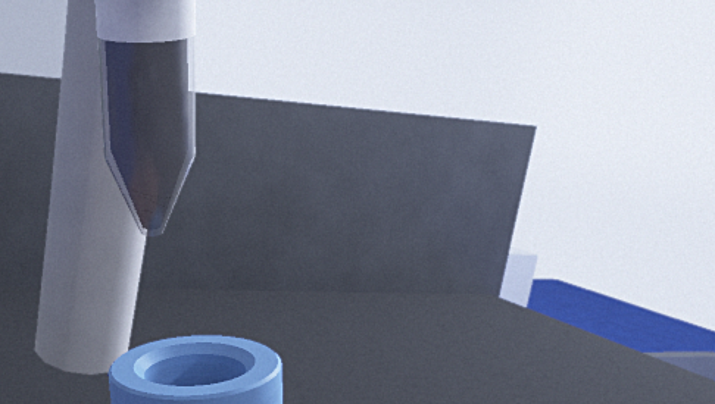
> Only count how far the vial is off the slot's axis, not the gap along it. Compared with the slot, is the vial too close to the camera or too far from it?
Too far
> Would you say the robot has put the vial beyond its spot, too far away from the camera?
Yes
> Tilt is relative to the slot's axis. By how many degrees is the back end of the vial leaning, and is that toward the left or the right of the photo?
3°, toward the right.
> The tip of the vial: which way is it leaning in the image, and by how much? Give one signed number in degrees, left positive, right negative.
3°
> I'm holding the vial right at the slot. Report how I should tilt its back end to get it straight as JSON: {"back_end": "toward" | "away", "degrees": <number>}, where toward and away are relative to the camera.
{"back_end": "away", "degrees": 8}
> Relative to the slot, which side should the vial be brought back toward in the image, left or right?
Right
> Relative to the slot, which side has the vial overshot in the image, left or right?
Left
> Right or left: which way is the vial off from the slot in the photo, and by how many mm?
Left, 4.3 mm
